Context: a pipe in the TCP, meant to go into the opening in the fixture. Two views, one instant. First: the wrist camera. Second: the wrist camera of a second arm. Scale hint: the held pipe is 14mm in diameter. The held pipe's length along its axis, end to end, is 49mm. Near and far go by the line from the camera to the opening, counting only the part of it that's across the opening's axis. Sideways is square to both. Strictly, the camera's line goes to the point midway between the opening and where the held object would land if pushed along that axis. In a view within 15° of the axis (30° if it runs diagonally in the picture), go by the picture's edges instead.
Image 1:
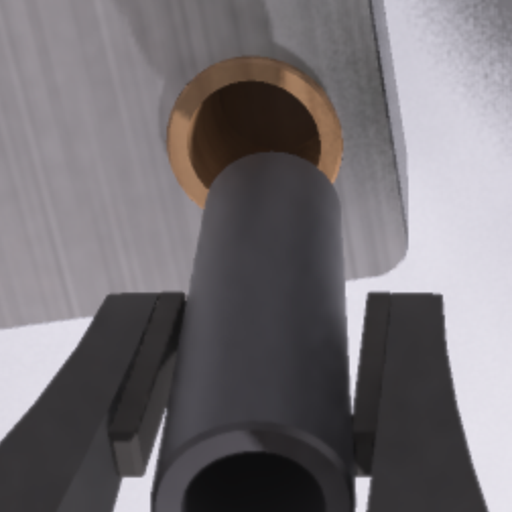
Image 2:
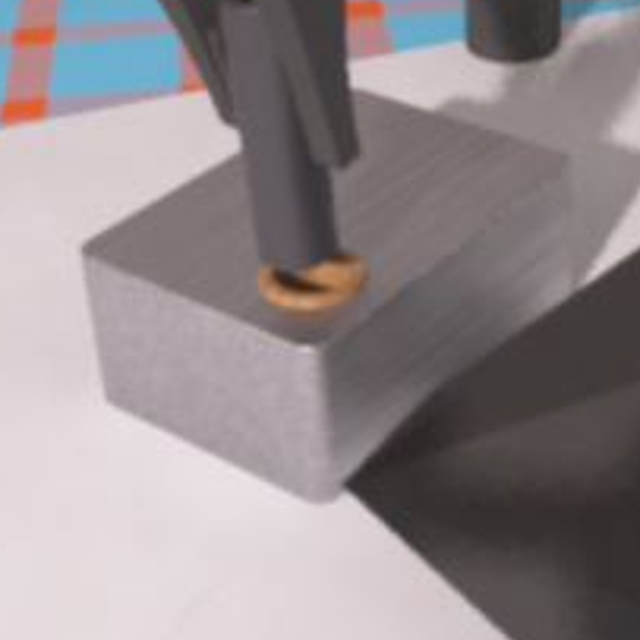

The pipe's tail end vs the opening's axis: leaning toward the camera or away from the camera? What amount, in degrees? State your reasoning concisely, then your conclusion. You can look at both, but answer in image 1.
If it were straight, the pipe would be seen about 19° from end-on
It's seen about 24° from end-on
Its tail end leans 24 - 19 = 5° away from the camera, so its leading end points toward the camera
Answer: away, 5°
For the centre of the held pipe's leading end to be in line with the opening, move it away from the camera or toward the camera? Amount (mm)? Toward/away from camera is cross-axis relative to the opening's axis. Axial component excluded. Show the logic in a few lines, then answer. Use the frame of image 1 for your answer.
Image 1: leading end at [273, 215], opening at [254, 146]
Image 2: leading end at [297, 245], opening at [312, 271]
Let g be the gap along the axis, d the offset away from image 1's camera, and s the offset to the right in image 1
s ≈ 4.3 mm
In image 1 it looks 5.8 mm out along the axis: 0.29 g + 0.96 d - 0.05 s = 5.8
In image 2 it looks 4.4 mm out along the axis: 0.85 g - 0.17 d - 0.5 s = 4.4
Solving: g = 8.4 mm, d = 3.7 mm
Answer: toward, 3.7 mm
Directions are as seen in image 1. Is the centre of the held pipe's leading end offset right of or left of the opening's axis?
right
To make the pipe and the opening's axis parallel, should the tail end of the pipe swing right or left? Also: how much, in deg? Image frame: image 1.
left, 6°
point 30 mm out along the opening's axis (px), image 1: [215, 238]
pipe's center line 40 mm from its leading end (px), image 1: [258, 435]
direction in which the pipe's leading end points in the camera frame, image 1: [-0.11, -0.45, 0.89]
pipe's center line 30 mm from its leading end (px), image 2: [277, 94]
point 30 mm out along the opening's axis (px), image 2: [301, 115]
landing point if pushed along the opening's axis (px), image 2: [300, 288]
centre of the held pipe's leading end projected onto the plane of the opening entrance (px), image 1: [280, 190]
